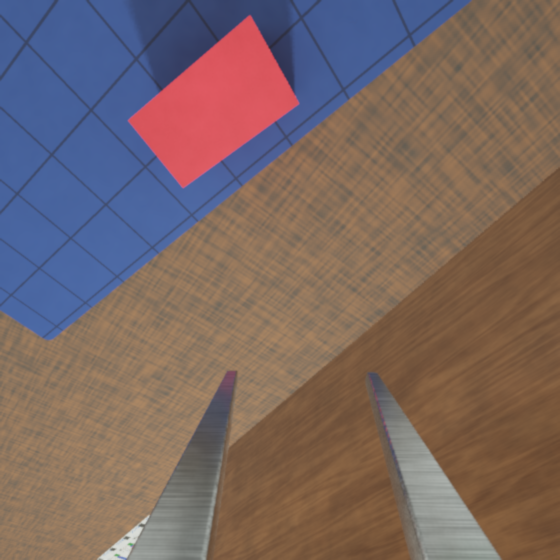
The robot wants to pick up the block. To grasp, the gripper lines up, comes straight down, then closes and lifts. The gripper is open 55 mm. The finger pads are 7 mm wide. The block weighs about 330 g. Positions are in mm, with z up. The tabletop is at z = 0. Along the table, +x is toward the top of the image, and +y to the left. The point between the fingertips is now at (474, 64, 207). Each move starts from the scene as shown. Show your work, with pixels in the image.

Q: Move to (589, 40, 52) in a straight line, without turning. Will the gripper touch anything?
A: Path of the gripper's tip: (301, 376) to (333, 62)
Height above the table: 207 mm to 52 mm
After 165 mm, a finger hits the block at (280, 90).
Answer: Yes

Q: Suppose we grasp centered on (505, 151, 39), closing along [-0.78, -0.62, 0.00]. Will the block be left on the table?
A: Open fingertips: (158, 159) and (209, 213)
Their height above the table: 39 mm
Way in: clear.
Between the pads: nothing. They close 10 mm to the side of it.
Answer: Yes.

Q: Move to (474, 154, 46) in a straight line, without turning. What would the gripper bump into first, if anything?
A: Path of the gripper's tip: (301, 376) to (184, 226)
Height above the table: 207 mm to 46 mm
Nothing is in the way.
Answer: Nothing

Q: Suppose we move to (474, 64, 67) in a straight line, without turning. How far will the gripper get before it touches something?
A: Path of the gripper's tip: (301, 376) to (292, 237)
Height above the table: 207 mm to 67 mm
Nothing is in the way.
Answer: All the way

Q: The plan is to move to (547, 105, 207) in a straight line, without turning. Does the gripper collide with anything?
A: Path of the gripper's tip: (301, 376) to (179, 212)
Height above the table: 207 mm to 207 mm
Nothing is in the way.
Answer: No
